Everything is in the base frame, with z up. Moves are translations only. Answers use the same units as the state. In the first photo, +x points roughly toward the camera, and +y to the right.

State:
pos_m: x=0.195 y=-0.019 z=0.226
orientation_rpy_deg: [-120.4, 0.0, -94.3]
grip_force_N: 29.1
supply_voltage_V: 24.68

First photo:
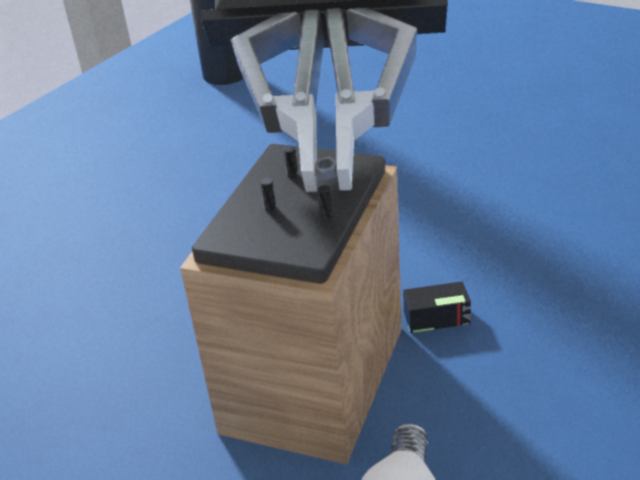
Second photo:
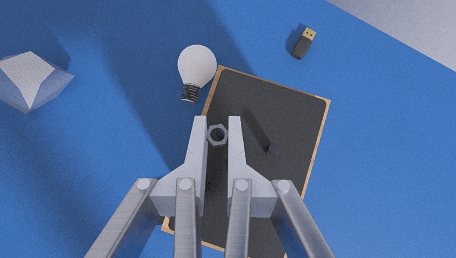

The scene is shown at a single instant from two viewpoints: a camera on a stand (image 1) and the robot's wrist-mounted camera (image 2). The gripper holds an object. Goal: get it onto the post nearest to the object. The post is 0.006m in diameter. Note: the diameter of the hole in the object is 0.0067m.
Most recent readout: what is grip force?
29.1 N
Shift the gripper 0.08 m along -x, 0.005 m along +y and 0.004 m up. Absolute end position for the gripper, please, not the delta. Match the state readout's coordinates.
x=0.115 y=-0.014 z=0.230
